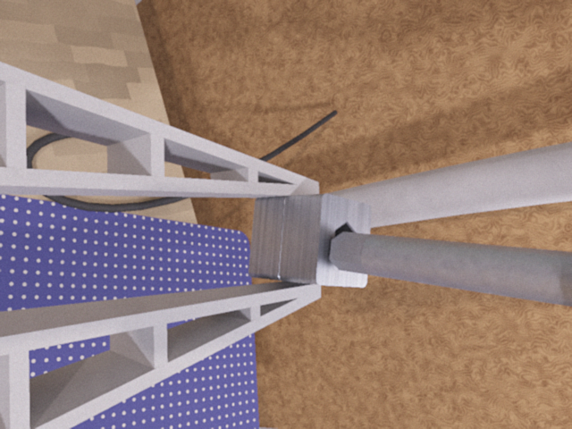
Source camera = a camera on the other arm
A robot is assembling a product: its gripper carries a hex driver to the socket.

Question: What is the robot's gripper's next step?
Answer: Tilt the hex driver's tail end 3.4 deg toward the top of the picture, pivoting on its tip. Shift the hex driver 2 mm toward the top of the picture and 3 mm to the far side. Then slide it straight in.
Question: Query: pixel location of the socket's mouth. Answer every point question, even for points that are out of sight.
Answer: [345, 242]
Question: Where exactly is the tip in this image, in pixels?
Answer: [339, 250]
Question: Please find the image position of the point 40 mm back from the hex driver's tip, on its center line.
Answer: [505, 271]
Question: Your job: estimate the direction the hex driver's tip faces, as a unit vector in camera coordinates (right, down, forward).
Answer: [-0.71, -0.05, 0.70]
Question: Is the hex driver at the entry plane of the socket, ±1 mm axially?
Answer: yes
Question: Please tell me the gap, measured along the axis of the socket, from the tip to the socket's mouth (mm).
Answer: 1 mm
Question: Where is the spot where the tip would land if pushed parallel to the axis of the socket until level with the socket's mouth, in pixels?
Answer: [337, 250]
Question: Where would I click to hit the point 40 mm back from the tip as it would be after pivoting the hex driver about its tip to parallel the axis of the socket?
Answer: [506, 258]
